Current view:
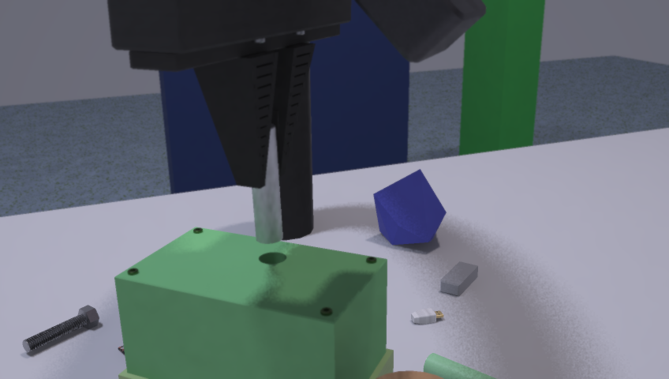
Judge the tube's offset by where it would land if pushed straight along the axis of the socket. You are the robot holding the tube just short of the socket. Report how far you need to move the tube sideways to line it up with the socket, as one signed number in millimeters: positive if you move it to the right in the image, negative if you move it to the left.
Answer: +0.9 mm
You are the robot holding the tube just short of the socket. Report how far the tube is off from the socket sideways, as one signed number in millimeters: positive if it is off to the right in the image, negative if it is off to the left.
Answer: -0.9 mm
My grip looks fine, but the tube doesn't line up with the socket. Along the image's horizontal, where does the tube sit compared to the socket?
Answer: To the left of it.
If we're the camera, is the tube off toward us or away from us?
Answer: toward us
